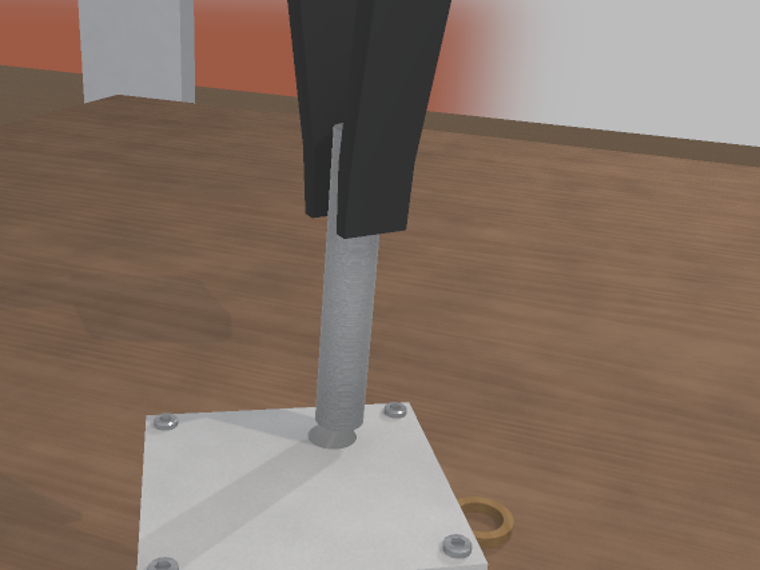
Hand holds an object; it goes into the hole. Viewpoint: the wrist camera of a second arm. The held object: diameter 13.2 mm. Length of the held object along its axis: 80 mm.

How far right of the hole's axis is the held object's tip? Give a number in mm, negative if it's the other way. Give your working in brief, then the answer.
Tip at (339, 419), hole at (332, 435)
Gap along the axis ≈ 5.8 mm
Pushed straight in, it lands at (338, 437)
Its miss has a component of 6.3 px right
Scale that way ≈ 3.64 px/mm
Offset = 6.3 / 3.64 = 1.7 mm
So: 1.7

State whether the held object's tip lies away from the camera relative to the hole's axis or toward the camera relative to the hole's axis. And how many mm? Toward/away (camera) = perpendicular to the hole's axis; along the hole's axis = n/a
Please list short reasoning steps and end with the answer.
Tip at (339, 419), hole at (332, 435)
Gap along the axis ≈ 5.8 mm
Pushed straight in, it lands at (338, 437)
Its miss has a component of 1.3 px toward the camera
Scale that way ≈ 1.95 px/mm
Offset = 1.3 / 1.95 = 0.7 mm
So: 0.7 mm toward

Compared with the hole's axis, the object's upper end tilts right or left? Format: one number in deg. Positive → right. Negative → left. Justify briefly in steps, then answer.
Tip at (339, 419)
30 mm back along its center line: (346, 318)
If it were straight, that would be at (344, 318)
The difference has a component of 2.4 px right
At about 3.86 px/mm, that's 2.4 / 3.86 = 0.6 mm
Its upper end leans asin(0.6 / 30) = 1° that way, so its tip points left
So: 1
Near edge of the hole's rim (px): (331, 449)
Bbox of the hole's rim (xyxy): [307, 423, 356, 449]
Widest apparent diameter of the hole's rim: 49 px
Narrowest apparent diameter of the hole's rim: 26 px
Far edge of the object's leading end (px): (339, 406)
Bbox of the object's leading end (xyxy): [315, 406, 363, 431]
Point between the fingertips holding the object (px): (354, 221)
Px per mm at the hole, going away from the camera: 1.9
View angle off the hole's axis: 58°
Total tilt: 1°
